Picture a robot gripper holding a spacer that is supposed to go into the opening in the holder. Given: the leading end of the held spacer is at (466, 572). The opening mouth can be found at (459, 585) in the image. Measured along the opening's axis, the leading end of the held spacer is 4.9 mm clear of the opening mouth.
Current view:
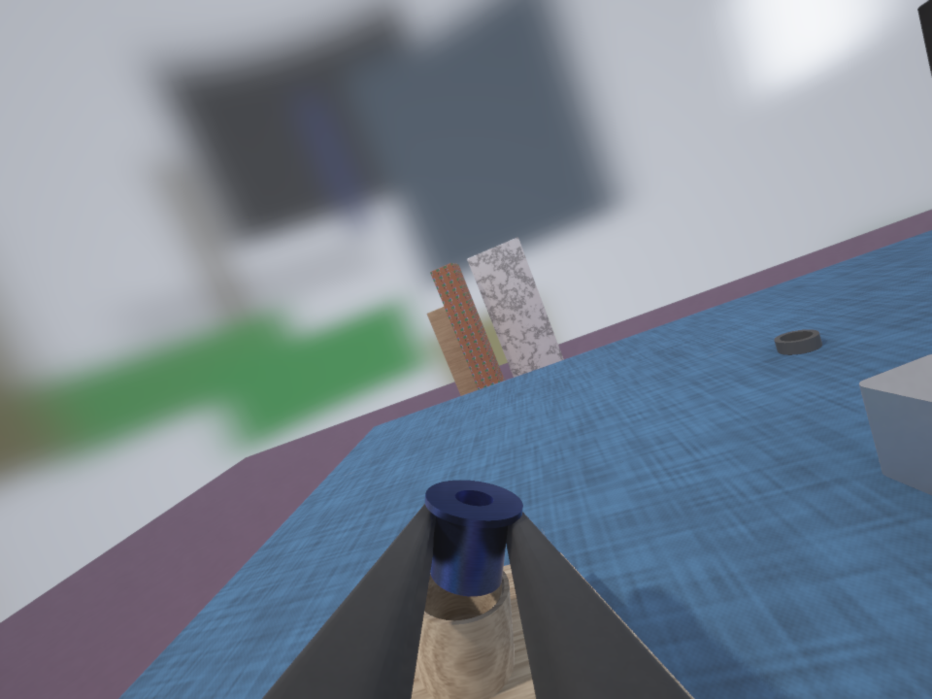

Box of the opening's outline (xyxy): [417, 560, 501, 618]
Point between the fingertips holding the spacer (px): (470, 518)
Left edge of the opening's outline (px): (417, 590)
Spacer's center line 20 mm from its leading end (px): (473, 505)
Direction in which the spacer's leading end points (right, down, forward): [-0.11, 0.99, 0.00]
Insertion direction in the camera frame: [0.08, 1.00, 0.05]
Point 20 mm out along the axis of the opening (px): (454, 521)
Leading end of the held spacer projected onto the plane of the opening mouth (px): (467, 588)

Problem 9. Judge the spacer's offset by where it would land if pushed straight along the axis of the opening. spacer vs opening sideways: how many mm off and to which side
2.3 mm, right

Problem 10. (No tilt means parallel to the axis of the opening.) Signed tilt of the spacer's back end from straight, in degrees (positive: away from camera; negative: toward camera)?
+2°

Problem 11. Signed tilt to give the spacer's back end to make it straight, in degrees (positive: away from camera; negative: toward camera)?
-2°

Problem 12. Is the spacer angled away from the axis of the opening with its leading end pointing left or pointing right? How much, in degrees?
Left, 11°

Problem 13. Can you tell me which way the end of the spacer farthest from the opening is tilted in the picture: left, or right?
Right

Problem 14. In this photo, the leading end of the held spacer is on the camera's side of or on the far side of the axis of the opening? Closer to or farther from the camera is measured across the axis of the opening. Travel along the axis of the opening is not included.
Camera's side
